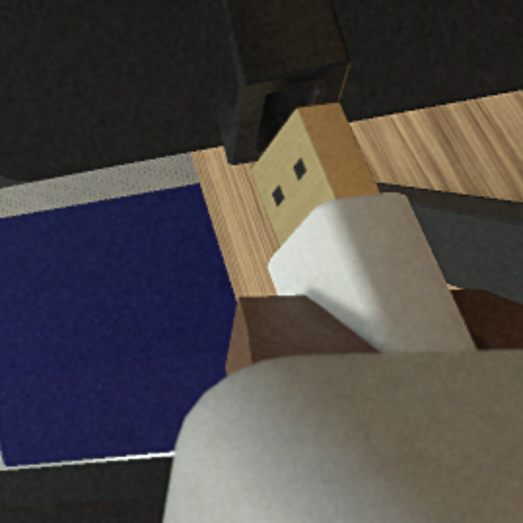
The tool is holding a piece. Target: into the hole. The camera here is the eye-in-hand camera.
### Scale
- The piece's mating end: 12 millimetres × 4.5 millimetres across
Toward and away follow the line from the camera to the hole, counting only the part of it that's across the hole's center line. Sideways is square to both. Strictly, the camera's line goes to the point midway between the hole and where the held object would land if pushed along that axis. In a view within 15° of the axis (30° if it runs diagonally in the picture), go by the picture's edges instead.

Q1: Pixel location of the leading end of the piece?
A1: (292, 136)
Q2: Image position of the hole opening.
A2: (285, 119)
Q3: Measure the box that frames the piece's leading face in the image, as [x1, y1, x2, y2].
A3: [249, 100, 340, 170]
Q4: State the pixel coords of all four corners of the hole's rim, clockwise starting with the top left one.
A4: (265, 93), (320, 82), (303, 143), (254, 152)
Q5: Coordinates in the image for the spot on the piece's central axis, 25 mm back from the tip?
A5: (377, 340)
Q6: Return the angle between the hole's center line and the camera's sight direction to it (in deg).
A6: 60°
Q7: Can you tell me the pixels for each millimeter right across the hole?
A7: 10.8
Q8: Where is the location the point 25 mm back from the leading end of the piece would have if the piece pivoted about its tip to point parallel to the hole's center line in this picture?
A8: (348, 344)
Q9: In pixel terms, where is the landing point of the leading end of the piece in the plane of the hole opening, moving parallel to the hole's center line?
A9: (287, 118)
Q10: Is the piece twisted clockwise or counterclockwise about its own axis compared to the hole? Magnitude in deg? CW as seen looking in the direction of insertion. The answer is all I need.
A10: Clockwise, 16°
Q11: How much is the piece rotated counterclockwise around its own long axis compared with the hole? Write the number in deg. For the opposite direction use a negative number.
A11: -16
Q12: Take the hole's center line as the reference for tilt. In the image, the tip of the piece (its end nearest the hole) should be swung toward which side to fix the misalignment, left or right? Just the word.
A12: right
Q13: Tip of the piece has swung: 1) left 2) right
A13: 1
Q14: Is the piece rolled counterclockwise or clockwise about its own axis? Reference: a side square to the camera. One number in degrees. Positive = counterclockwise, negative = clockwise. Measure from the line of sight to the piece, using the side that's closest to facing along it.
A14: -32
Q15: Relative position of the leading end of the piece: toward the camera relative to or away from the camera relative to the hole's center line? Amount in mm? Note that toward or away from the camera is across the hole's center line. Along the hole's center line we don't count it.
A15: 0.0 mm
